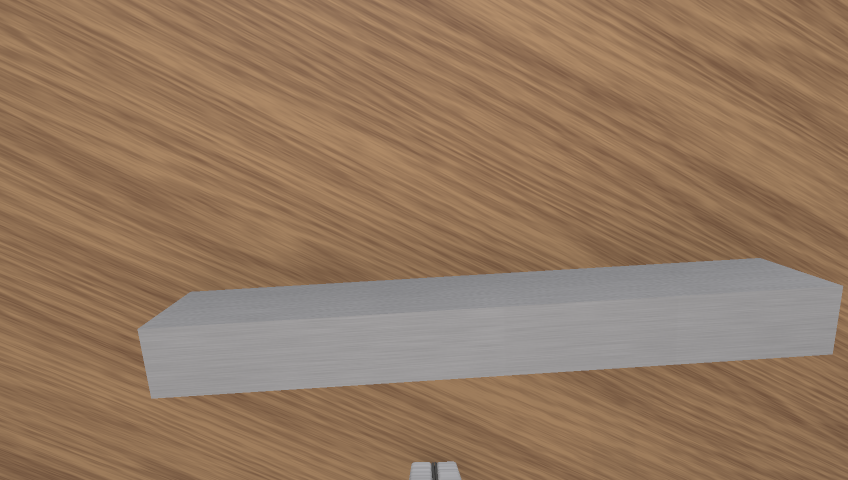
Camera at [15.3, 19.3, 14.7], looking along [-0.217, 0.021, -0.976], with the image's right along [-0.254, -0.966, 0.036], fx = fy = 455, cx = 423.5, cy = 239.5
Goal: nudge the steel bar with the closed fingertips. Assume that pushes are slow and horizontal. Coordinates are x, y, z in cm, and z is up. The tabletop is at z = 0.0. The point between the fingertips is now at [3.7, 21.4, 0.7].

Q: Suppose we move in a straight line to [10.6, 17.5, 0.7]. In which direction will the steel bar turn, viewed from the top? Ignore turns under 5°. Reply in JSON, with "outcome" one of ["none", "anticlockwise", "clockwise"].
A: {"outcome": "none"}
